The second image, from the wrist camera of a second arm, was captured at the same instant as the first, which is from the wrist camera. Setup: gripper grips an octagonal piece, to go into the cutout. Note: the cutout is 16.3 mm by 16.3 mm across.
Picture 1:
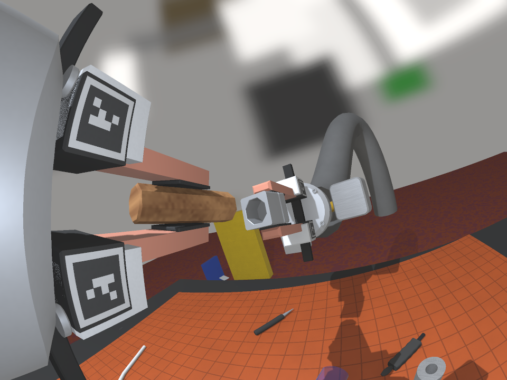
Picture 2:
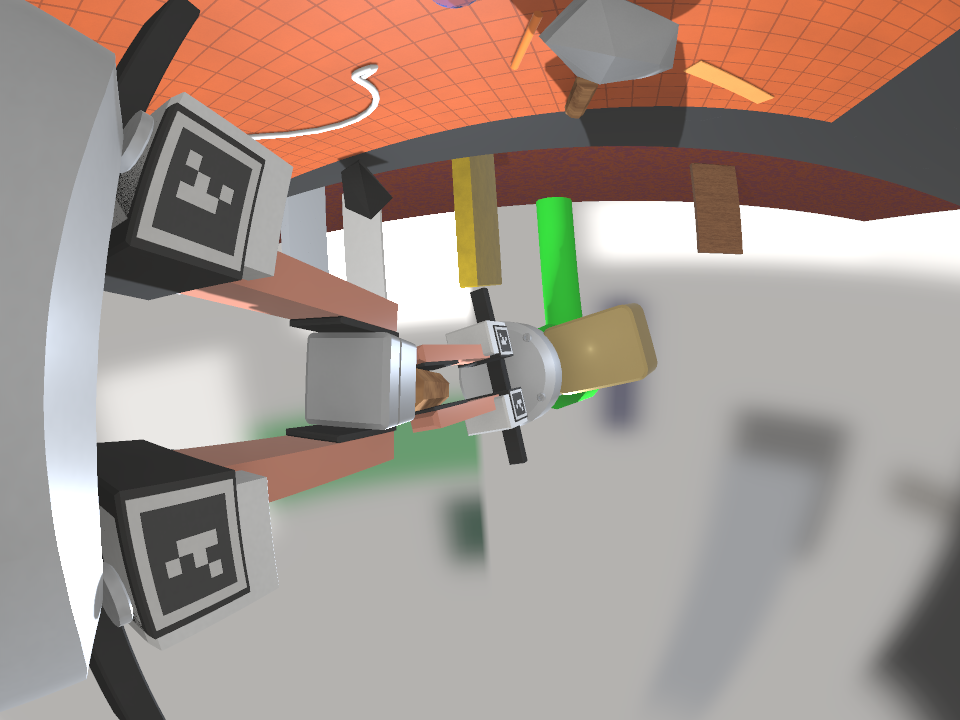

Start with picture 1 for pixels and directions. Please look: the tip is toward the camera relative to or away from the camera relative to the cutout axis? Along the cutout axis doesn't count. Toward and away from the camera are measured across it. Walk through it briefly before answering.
Picture 1: tip at (227, 207), cutout at (255, 211)
Picture 2: tip at (401, 389), cutout at (378, 380)
Let g be the gap along the axis, d the offset away from picture 1's camera, and s the offset downward in picture 1
s ≈ -2.5 mm
In picture 1 it looks 15.8 mm out along the axis: 0.61 g + 0.79 d + 0.01 s = 15.8
In picture 2 it looks 7.9 mm out along the axis: 0.35 g - 0.91 d - 0.21 s = 7.9
Solving: g = 24.3 mm, d = 1.3 mm
Answer: away
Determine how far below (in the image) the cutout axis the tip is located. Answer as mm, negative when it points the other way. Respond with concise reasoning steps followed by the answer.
Tip at (227, 207), cutout at (255, 211)
Gap along the axis ≈ 24.3 mm
Pushed straight in, it lands at (253, 207)
Its miss has a component of 3.9 px up in the image
Scale that way ≈ 1.53 px/mm
Offset = 3.9 / 1.53 = 2.5 mm
Answer: -2.5
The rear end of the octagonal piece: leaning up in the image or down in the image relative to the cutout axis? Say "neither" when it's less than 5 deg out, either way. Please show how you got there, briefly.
Tip at (227, 207)
50 mm back along its center line: (141, 204)
If it were straight, that would be at (141, 205)
The difference has a component of 1.4 px up in the image
At about 2.44 px/mm, that's 1.4 / 2.44 = 0.6 mm
Its rear end leans asin(0.6 / 50) = 1° that way, so its tip points down in the image
Answer: neither
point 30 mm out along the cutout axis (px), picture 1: (221, 211)
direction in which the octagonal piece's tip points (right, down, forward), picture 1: [0.62, 0.08, 0.78]
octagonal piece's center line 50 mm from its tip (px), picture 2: (431, 389)
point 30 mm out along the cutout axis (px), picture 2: (407, 381)
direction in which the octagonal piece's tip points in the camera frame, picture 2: [-0.09, -0.08, -0.99]
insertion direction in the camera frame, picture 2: [-0.09, -0.06, -0.99]
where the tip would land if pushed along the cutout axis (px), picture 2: (376, 390)
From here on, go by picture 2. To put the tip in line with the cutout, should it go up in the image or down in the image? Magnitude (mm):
up, 2.7 mm
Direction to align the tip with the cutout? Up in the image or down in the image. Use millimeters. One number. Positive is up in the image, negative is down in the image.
+2.7
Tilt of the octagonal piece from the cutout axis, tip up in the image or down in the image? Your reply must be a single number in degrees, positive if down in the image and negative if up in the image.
-1
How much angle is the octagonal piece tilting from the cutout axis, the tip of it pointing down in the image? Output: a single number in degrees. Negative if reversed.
-1
